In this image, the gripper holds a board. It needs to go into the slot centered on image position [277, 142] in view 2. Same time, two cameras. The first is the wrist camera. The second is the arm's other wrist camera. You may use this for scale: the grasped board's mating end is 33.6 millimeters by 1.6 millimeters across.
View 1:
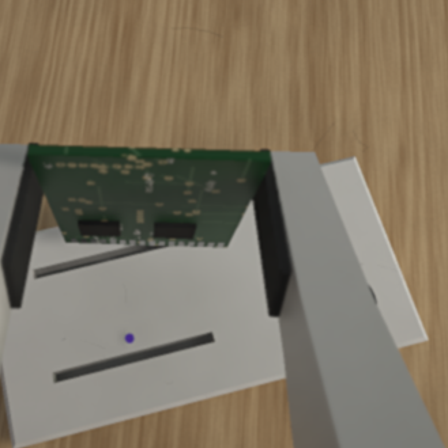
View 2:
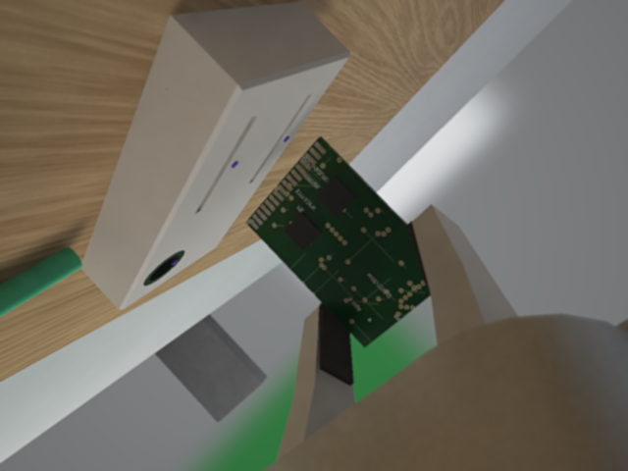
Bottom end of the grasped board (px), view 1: [146, 241]
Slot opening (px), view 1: [110, 255]
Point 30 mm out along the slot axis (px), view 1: [102, 216]
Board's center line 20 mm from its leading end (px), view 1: [147, 214]
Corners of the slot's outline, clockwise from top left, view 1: [32, 269], [184, 232], [187, 242], [34, 279]
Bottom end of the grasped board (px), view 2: [281, 181]
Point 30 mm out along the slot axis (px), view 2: [356, 224]
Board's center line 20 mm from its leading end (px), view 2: [331, 233]
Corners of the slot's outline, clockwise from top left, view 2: [308, 95], [312, 93], [252, 181], [248, 184]
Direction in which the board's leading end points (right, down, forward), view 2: [-0.69, -0.72, 0.06]
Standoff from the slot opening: 7 mm
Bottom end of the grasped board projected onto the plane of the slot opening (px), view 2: [263, 162]
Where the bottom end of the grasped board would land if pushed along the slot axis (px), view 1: [146, 250]

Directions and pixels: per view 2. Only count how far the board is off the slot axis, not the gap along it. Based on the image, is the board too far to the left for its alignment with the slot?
Yes

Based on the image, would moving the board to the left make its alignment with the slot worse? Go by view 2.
Yes

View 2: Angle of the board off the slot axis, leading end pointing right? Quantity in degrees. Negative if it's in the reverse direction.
0.0

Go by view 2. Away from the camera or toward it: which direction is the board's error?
Away from the camera.

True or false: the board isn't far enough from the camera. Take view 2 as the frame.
False

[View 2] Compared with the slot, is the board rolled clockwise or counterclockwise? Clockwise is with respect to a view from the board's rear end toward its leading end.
Clockwise
